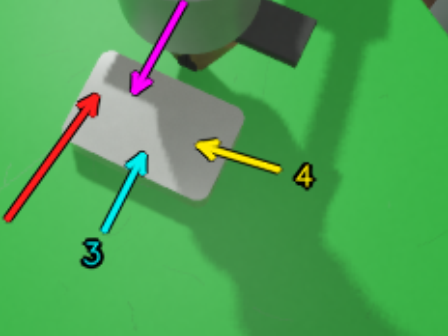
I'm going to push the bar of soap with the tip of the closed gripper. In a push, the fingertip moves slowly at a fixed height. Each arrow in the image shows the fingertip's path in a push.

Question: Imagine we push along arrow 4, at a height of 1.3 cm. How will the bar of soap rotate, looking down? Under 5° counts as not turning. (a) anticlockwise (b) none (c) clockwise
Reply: b
